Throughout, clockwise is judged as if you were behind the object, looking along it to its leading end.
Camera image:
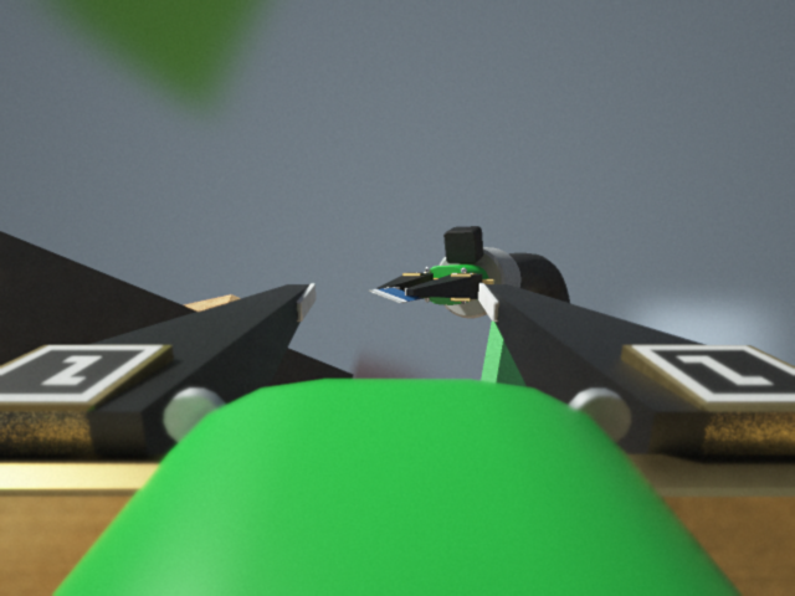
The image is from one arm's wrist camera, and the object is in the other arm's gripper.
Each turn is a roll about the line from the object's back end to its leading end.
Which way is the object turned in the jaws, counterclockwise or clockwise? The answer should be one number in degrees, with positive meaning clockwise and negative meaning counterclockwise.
-17
